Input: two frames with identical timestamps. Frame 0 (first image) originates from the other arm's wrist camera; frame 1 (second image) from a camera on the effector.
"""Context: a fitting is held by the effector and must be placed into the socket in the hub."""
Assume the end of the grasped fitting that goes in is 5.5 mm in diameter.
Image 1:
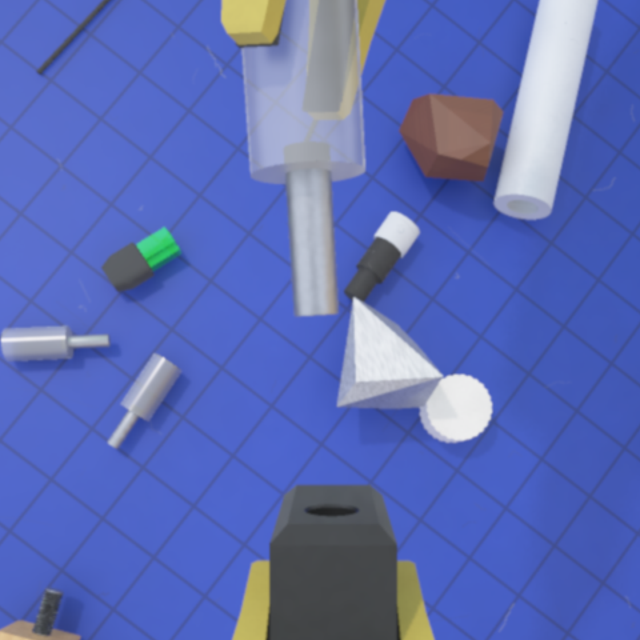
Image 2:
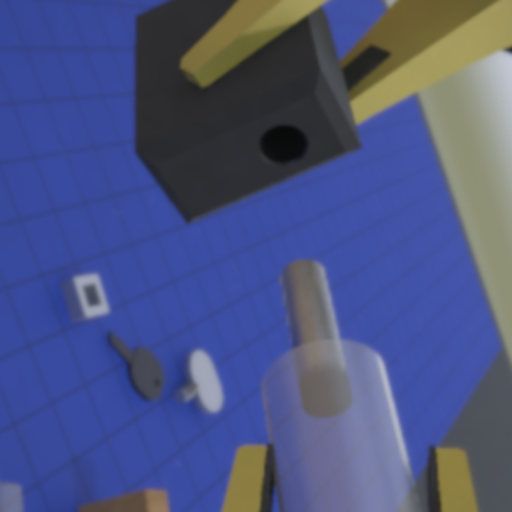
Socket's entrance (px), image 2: (283, 145)
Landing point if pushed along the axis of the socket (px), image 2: (282, 158)
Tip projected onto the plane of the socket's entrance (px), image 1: (317, 508)
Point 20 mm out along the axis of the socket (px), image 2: (299, 240)
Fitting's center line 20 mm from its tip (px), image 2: (328, 405)
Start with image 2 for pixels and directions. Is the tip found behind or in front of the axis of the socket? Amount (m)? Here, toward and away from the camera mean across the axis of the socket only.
0.002 m behind
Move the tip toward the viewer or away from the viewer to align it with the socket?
Toward
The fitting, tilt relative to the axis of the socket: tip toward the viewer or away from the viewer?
Toward
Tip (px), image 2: (302, 274)
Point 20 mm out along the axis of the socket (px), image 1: (331, 348)
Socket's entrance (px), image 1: (331, 510)
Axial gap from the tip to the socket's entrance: 0.024 m
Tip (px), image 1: (316, 315)
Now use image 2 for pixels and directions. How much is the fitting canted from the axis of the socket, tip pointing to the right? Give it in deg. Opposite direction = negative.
-1.3
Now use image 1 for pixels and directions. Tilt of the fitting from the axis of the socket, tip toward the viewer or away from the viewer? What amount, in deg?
0.3° away
